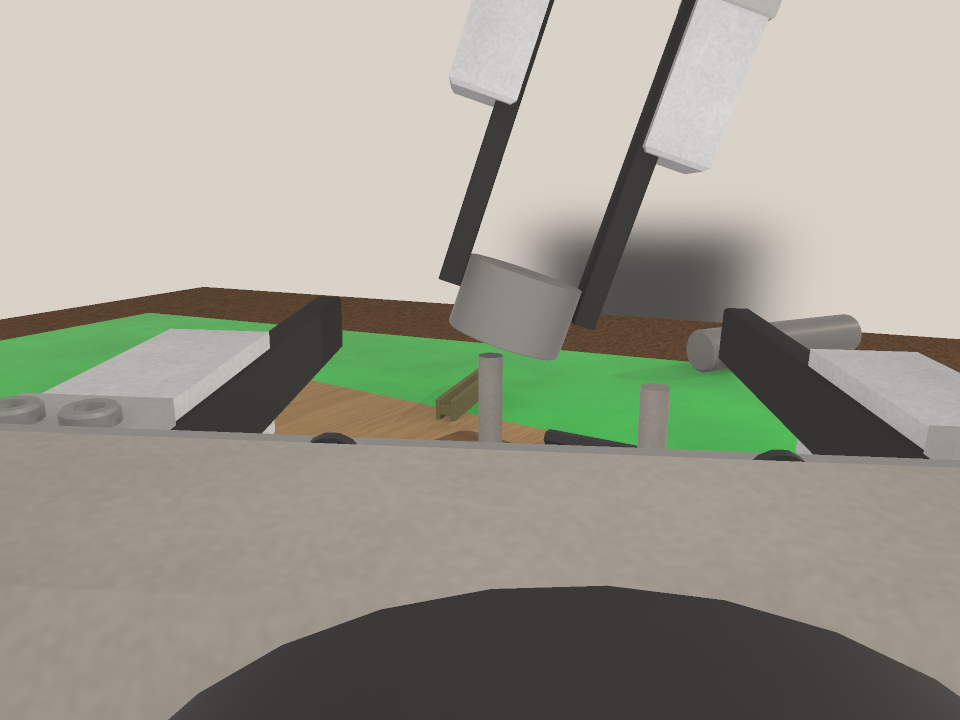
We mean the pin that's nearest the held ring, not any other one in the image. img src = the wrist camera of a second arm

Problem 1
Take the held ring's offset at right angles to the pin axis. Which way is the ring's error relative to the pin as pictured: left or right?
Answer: Right
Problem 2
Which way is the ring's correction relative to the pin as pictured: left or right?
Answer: Left
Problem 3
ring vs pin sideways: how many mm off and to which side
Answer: 3 mm, right
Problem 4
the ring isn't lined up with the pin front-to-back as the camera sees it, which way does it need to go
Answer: back, away from the camera
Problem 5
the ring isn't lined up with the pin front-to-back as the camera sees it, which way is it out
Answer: forward, toward the camera
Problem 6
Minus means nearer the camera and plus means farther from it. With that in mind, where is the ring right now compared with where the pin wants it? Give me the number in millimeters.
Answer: -6 mm
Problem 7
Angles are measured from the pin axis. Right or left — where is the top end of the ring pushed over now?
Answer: It is pushed over to the right.
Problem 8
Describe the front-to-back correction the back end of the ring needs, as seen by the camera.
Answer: Leaning toward the camera
